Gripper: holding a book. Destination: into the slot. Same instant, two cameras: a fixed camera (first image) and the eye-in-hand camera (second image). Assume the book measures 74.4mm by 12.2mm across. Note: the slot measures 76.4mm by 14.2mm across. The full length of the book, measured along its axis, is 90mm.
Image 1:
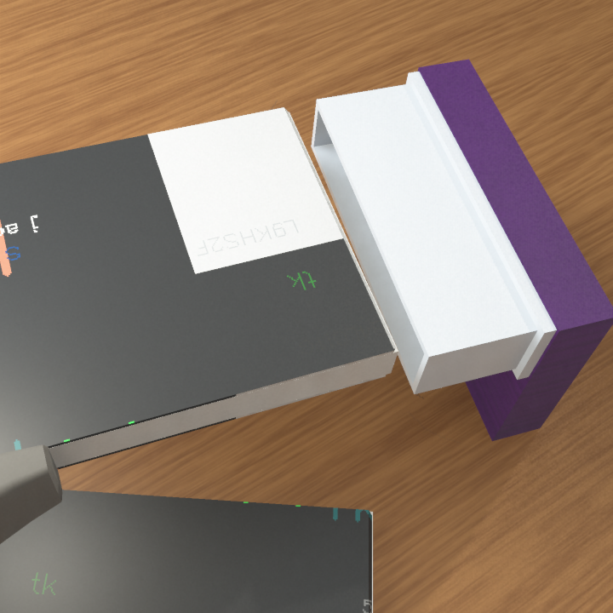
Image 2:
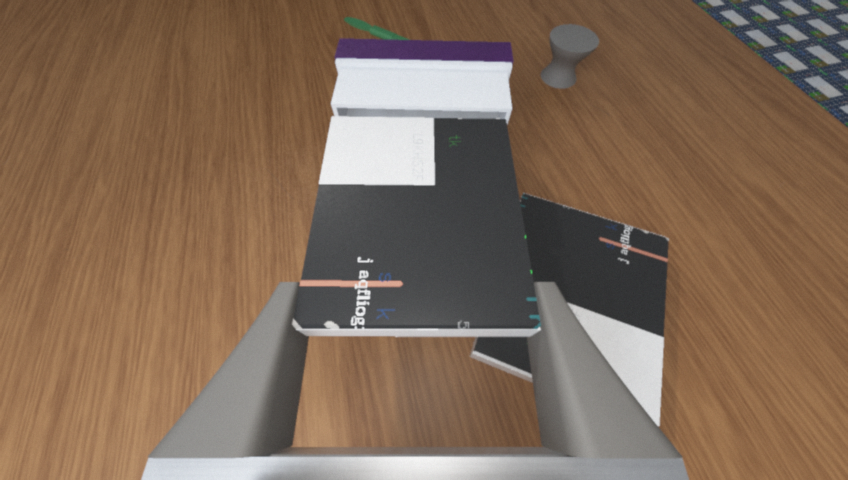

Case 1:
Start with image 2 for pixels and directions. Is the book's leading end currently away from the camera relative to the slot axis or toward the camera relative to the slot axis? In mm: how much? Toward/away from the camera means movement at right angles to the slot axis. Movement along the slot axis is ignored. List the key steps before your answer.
Image 2: leading end at [419, 126], slot at [421, 122]
Image 1: leading end at [336, 232], slot at [362, 238]
Let g be the gap along the axis, d the offset away from image 2's camera, and s the offset to the right in image 2
s ≈ -0.8 mm
In image 2 it looks 2.0 mm out along the axis: 0.67 g + 0.74 d = 2.0
In image 1 it looks 6.0 mm out along the axis: 0.95 g + 0.25 d - 0.15 s = 6.0
Solving: g = 7.2 mm, d = -3.8 mm
Answer: 3.8 mm toward
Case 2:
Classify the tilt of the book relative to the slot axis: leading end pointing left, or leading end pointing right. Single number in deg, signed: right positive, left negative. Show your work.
Leading end at [419, 126]
50 mm back along its center line: [418, 223]
If it were straight, that would be at [413, 223]
The difference has a component of 5.1 px right
At about 2.68 px/mm, that's 5.1 / 2.68 = 1.9 mm
Its rear end leans asin(1.9 / 50) = 2° that way, so its leading end points left
Answer: -2
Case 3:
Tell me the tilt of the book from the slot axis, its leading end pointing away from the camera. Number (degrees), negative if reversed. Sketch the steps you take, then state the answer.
Leading end at [419, 126]
50 mm back along its center line: [418, 223]
If it were straight, that would be at [413, 223]
The difference has a component of 0.2 px toward the camera
At about 1.36 px/mm, that's 0.2 / 1.36 = 0.1 mm
Its rear end leans asin(0.1 / 50) = 0° that way
Answer: 0
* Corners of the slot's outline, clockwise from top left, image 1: [318, 109], [424, 353], [412, 384], [313, 146]
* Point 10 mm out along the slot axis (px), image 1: [324, 246]
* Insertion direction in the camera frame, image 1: [0.95, -0.21, 0.22]
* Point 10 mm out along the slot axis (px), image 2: [420, 138]
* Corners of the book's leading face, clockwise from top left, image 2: [333, 116], [504, 118], [498, 136], [339, 134]
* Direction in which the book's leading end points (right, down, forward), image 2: [0.00, -0.89, 0.46]
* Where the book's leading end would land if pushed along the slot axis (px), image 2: [419, 115]
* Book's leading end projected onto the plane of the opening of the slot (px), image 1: [363, 227]
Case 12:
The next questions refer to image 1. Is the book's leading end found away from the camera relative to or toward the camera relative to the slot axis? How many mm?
2.8 mm toward
